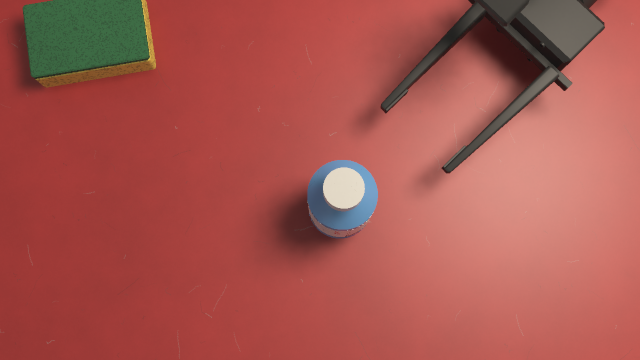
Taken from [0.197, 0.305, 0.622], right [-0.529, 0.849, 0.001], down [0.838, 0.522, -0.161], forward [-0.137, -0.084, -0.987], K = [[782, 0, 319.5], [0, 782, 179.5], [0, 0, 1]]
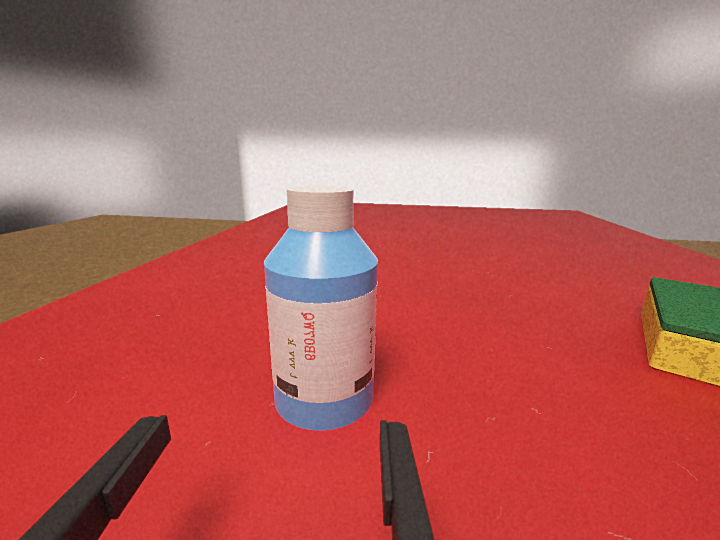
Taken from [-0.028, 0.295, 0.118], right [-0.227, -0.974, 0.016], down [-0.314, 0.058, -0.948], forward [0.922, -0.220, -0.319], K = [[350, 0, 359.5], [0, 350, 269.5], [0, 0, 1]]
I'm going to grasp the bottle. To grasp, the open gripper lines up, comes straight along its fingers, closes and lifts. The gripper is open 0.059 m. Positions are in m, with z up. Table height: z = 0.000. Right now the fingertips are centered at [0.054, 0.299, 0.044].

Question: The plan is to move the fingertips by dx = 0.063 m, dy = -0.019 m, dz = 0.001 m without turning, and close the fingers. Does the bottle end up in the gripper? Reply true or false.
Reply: true

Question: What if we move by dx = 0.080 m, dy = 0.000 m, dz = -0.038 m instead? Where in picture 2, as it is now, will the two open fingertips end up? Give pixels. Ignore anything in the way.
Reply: [222, 374] and [334, 376]

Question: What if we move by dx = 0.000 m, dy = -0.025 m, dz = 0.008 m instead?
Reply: [258, 390] and [462, 395]
